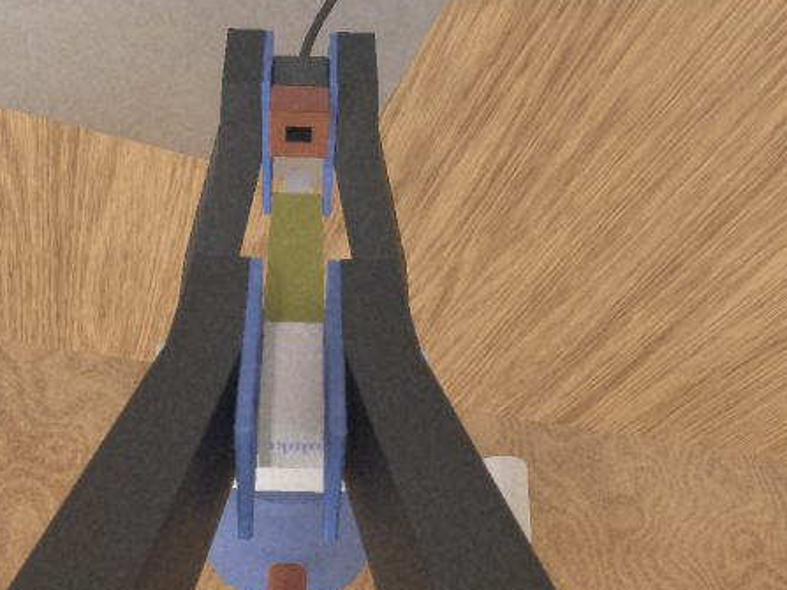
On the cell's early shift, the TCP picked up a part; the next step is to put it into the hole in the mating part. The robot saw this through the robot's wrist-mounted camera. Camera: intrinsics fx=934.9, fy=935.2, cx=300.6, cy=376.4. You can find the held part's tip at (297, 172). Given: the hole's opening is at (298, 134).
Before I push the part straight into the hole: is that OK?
Yes. It's lined up and straight, so slide it straight in.

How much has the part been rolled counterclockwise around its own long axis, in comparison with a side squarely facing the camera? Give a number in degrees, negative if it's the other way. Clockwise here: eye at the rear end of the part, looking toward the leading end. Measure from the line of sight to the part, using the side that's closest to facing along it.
0.0

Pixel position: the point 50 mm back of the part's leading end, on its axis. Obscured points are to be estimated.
(293, 318)

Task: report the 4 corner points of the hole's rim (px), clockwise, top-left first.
(286, 127), (311, 127), (311, 142), (285, 142)

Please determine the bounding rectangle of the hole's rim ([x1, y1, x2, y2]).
[285, 127, 311, 142]

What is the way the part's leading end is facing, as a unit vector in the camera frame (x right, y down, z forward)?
[0.01, -0.65, 0.76]

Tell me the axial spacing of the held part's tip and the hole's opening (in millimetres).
17.1 mm

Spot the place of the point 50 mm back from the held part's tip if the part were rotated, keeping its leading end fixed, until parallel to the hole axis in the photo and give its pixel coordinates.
(293, 318)

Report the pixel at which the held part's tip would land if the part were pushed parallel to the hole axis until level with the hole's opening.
(298, 134)
